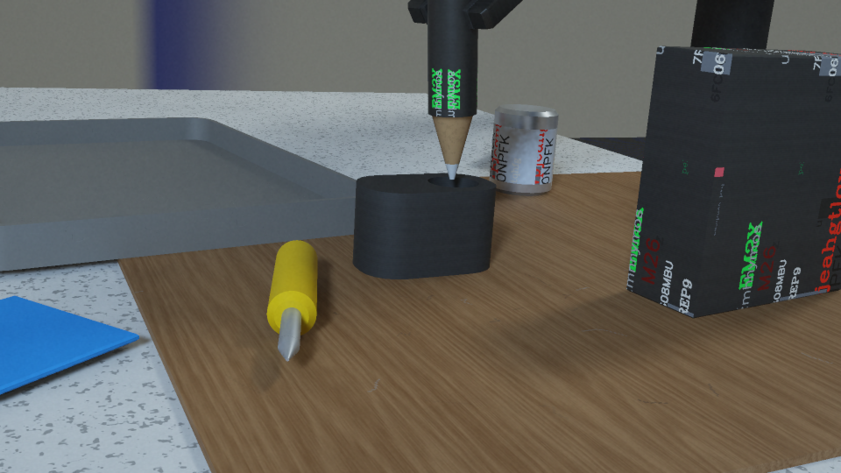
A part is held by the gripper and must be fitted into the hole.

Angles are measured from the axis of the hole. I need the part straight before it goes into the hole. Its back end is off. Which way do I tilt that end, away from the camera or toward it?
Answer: Away from the camera.
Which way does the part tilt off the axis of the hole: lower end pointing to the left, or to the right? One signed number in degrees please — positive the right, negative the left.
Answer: +4
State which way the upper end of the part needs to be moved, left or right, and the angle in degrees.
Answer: Right, 4 degrees
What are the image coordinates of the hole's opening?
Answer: [453, 182]
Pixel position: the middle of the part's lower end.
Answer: [452, 179]
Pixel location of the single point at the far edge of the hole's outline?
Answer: [453, 177]
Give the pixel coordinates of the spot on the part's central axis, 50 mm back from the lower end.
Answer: [452, 31]
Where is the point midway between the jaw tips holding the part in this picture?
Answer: [445, 18]
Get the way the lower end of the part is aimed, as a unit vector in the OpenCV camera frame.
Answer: [0.01, 0.95, 0.30]
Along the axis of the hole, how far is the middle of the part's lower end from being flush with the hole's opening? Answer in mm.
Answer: 1 mm
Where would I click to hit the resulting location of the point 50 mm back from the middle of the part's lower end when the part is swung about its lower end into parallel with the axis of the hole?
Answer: [462, 31]
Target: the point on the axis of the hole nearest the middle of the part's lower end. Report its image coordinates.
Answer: [453, 178]
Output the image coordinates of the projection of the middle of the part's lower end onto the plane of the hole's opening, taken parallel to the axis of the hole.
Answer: [451, 182]
